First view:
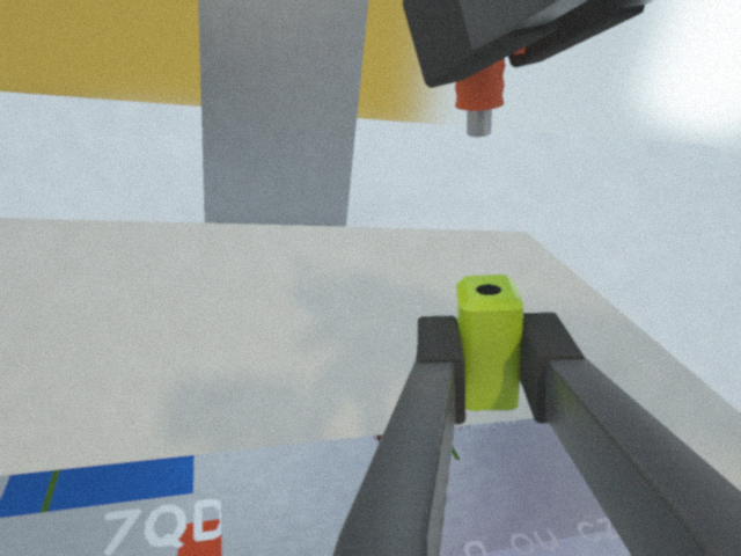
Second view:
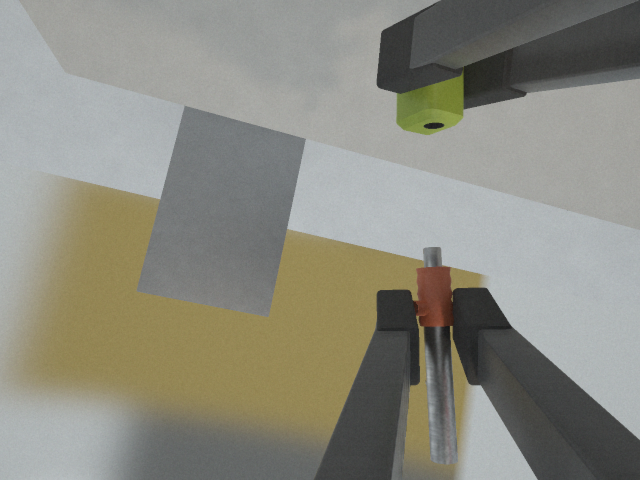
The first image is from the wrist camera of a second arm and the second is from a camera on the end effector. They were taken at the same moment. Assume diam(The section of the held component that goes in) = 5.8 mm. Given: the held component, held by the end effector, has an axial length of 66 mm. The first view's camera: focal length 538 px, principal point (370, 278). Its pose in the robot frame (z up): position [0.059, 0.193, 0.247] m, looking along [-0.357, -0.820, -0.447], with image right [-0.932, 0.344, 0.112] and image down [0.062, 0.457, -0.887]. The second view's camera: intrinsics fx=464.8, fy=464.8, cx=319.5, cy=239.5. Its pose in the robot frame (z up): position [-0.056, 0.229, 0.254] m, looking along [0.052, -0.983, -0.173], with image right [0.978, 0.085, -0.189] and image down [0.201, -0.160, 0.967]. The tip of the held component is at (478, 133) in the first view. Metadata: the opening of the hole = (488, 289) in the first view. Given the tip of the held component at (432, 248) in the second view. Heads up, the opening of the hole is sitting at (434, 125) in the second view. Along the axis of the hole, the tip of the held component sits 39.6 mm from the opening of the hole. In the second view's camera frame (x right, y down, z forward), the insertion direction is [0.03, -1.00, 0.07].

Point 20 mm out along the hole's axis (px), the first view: (489, 216)
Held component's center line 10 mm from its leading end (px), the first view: (479, 89)
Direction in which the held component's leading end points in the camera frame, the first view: [0.09, 0.86, 0.51]
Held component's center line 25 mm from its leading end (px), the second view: (436, 325)
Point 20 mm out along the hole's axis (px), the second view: (433, 186)
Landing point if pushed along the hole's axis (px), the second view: (432, 129)
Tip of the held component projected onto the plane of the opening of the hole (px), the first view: (478, 284)
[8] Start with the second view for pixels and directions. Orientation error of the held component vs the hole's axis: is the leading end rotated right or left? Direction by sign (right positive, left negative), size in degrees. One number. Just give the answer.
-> -4
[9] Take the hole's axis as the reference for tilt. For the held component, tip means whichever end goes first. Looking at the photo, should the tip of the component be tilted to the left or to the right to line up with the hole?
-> To the right.
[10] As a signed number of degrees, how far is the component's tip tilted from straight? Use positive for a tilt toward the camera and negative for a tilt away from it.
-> -4°
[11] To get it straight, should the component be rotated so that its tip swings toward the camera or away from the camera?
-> Toward the camera
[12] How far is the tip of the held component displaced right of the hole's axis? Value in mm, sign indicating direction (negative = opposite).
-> 0
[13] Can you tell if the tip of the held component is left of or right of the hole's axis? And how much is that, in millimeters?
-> 0 mm
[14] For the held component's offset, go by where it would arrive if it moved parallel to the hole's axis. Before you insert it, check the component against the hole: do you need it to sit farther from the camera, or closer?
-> Closer
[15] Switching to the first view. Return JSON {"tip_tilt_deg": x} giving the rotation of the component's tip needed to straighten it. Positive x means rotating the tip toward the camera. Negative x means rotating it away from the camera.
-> {"tip_tilt_deg": 5}
